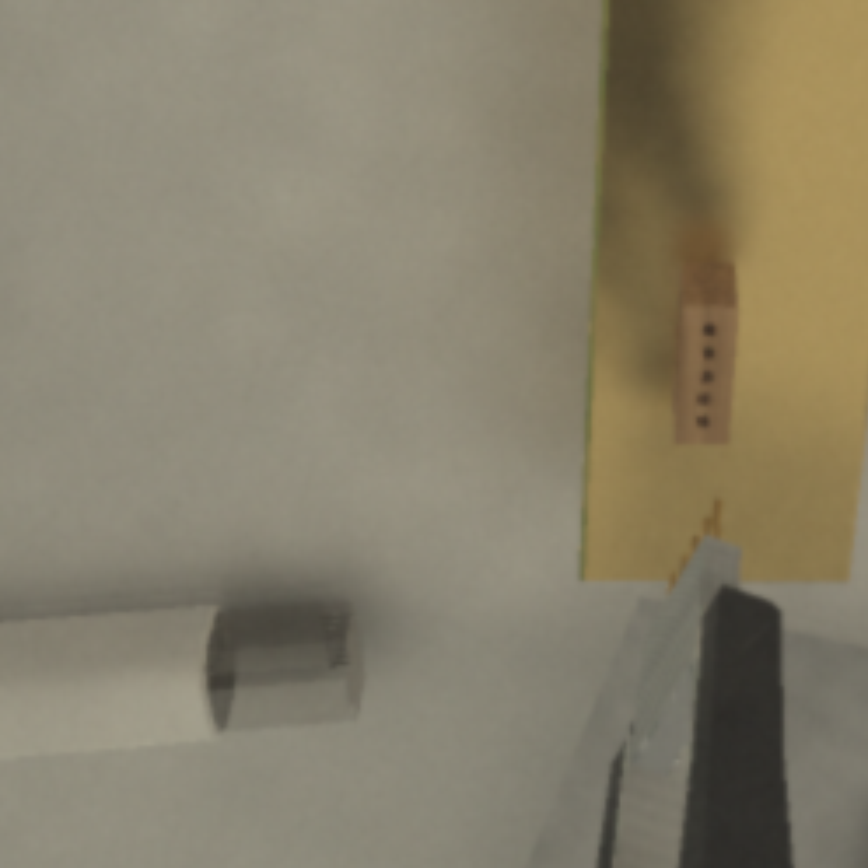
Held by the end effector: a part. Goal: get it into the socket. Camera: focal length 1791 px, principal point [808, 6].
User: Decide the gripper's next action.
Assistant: Swing the part's rear end 5.3° right and 2.2° toward the camera, pivoting on its leading end. Twist it 21.1° counterclockwise, as seen from its rear end. Shift the part 1.8 mm right and 14.6 mm toward the camera. Then push it straight in.
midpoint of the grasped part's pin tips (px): [695, 539]
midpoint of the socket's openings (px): [706, 377]
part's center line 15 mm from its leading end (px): [686, 663]
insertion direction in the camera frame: [-0.09, -0.40, 0.91]
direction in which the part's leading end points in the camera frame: [0.00, -0.44, 0.90]
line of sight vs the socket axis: 35.6°
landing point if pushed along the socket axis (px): [694, 504]
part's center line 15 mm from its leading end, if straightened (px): [701, 657]
